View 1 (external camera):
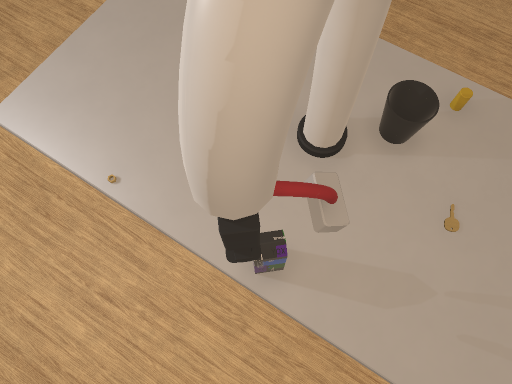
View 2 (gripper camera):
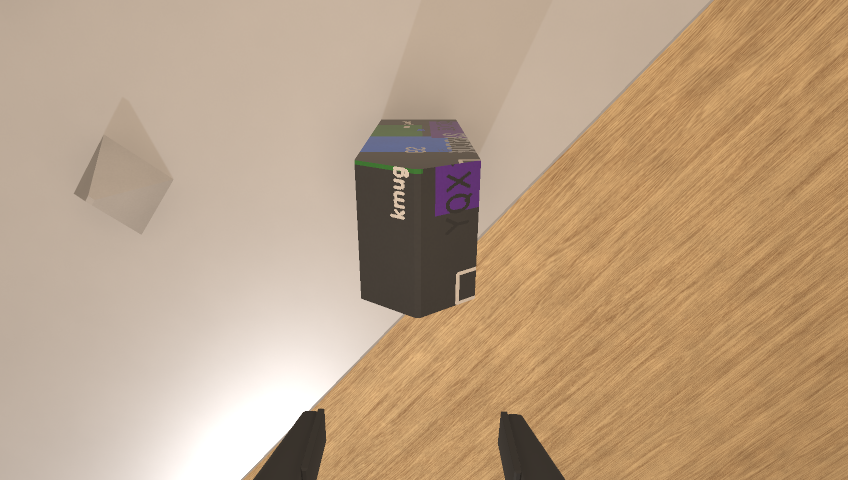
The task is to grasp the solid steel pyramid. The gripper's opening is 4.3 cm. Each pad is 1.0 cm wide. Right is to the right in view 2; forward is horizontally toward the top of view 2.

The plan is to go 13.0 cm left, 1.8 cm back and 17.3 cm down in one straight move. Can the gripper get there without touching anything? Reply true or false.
false
